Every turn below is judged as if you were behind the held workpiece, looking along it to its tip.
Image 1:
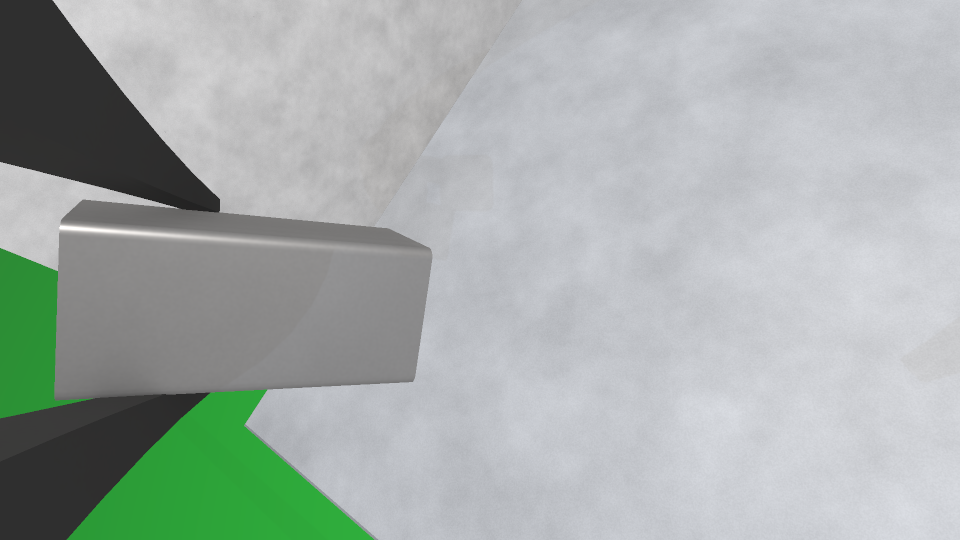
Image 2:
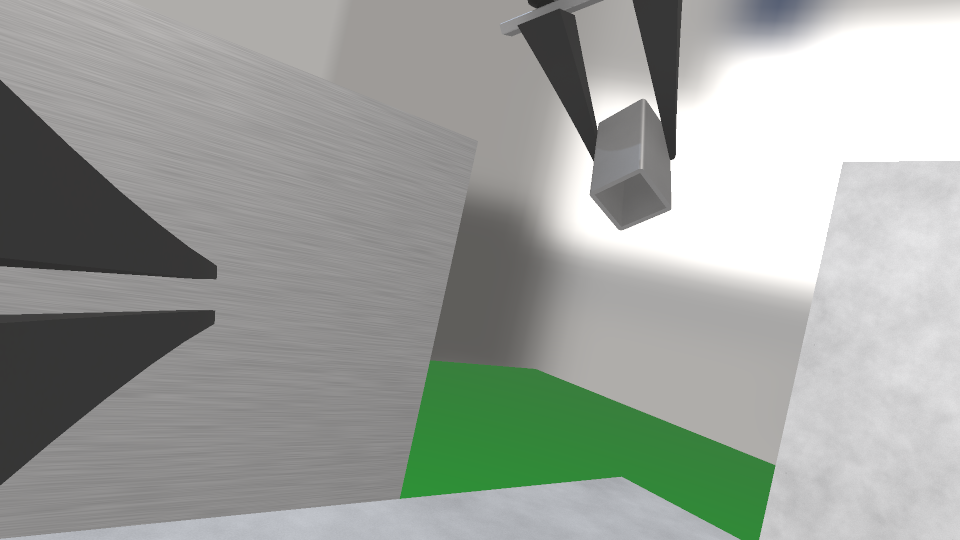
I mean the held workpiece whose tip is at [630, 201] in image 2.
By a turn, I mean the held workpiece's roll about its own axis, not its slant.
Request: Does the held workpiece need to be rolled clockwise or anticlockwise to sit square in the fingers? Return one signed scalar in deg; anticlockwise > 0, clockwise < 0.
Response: 15.0
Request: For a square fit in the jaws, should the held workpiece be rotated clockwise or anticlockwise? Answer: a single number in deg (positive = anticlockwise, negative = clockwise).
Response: 15.0
